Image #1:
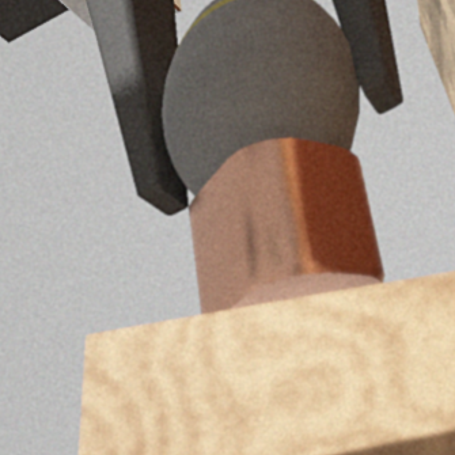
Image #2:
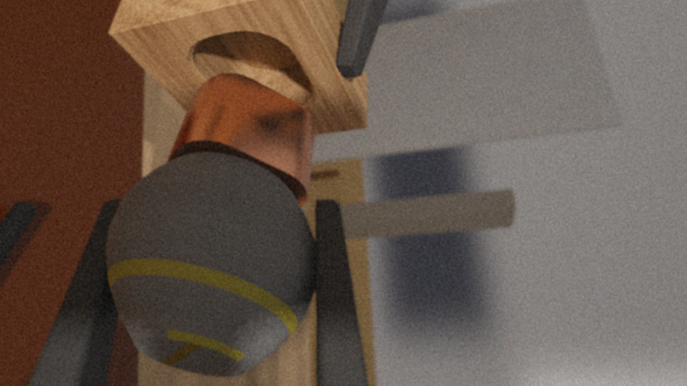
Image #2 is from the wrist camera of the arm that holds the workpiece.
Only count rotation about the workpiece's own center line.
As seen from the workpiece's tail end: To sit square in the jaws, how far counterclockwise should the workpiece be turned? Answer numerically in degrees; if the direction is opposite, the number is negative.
32
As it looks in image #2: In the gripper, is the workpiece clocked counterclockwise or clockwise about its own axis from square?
Clockwise
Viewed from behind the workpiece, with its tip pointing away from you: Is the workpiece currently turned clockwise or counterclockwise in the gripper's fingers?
Clockwise
